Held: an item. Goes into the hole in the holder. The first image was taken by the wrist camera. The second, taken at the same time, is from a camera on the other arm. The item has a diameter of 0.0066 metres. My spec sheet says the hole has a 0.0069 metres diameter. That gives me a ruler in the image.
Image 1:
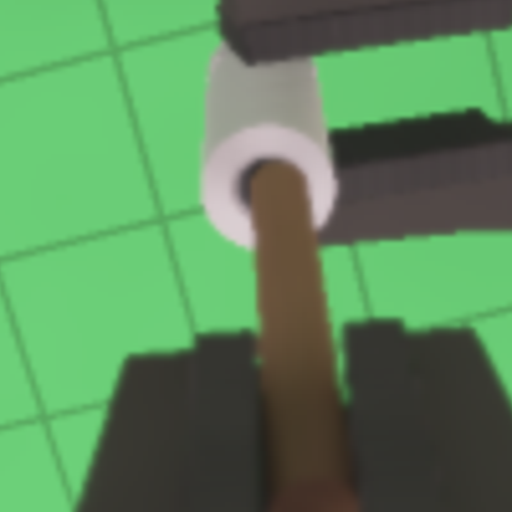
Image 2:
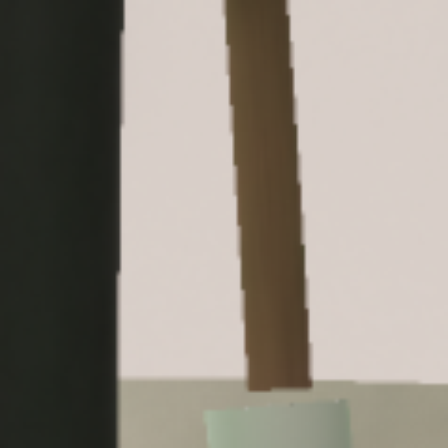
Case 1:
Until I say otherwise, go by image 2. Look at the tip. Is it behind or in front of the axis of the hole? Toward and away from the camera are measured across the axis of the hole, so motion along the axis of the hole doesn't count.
in front
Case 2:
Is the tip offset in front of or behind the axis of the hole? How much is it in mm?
in front, 1.3 mm
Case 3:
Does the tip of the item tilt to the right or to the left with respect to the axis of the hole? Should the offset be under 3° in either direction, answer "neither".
neither
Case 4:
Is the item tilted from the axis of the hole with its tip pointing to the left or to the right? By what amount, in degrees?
left, 2°
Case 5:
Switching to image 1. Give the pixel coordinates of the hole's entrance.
(268, 188)
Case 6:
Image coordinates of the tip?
(279, 188)
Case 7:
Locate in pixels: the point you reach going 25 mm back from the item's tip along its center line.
(289, 272)
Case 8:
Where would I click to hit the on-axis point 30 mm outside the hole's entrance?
(274, 302)
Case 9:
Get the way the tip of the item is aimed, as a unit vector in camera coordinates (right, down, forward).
[0.00, -0.42, 0.91]
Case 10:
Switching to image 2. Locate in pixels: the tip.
(279, 390)
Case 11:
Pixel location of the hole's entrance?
(276, 404)
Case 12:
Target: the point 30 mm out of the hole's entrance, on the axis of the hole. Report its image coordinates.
(249, 122)
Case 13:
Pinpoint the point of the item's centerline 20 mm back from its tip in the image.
(268, 197)
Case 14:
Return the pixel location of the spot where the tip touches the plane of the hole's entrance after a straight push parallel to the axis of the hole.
(281, 404)
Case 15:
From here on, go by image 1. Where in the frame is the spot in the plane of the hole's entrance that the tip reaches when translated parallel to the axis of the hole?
(279, 184)
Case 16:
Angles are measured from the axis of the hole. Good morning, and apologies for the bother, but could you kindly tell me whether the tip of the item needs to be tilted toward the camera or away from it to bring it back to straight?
Toward
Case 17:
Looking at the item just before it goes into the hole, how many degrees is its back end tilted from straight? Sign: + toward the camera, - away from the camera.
+2°
